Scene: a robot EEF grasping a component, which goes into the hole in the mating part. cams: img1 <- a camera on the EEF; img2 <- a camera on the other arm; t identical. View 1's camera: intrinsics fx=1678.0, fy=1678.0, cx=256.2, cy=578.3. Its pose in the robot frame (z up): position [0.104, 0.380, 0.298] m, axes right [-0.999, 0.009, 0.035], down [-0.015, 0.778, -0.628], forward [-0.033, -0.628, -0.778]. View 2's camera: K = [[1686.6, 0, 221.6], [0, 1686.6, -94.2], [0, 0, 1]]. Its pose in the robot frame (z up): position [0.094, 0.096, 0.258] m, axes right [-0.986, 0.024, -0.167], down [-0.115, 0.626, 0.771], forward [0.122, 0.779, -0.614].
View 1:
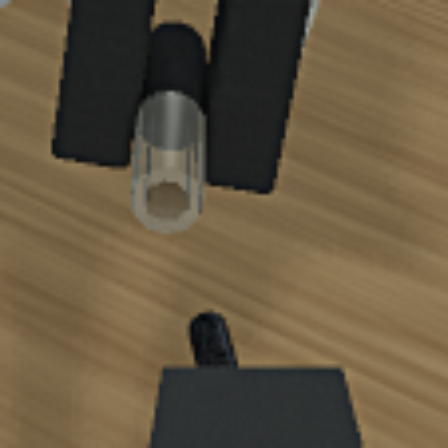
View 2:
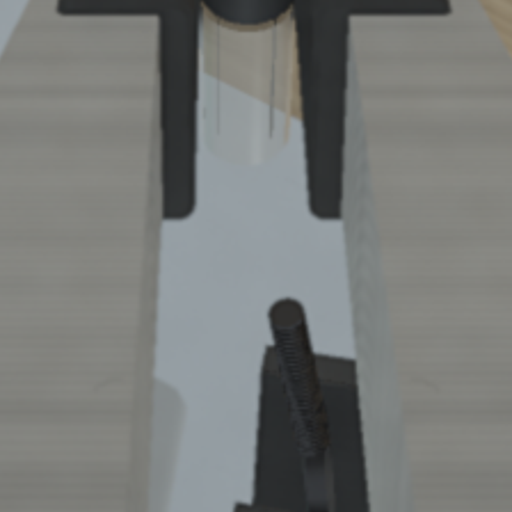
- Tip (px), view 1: [207, 327]
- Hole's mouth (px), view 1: [166, 201]
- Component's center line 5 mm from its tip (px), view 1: [214, 355]
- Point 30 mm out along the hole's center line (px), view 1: [158, 359]
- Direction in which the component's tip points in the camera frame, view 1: [-0.17, -0.65, 0.74]
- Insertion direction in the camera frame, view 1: [-0.01, -0.68, 0.73]
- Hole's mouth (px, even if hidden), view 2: [245, 130]
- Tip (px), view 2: [286, 312]
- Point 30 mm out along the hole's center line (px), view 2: [242, 313]
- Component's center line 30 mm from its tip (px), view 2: [319, 472]
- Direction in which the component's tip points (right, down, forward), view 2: [-0.15, -0.76, -0.64]
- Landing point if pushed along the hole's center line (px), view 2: [293, 149]
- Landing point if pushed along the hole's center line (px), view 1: [208, 190]

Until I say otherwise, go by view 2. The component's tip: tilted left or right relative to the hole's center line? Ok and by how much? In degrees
Left, 9°

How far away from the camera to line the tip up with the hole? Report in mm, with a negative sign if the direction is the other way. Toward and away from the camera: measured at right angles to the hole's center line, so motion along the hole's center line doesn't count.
+2.0

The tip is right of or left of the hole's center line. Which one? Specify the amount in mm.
Right, 4.5 mm

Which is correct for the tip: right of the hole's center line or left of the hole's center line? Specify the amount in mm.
Right, 4.5 mm

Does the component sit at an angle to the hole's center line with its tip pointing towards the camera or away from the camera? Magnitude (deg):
Away, 3°

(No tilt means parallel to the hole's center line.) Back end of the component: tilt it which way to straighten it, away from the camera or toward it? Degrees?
Away from the camera, 3°
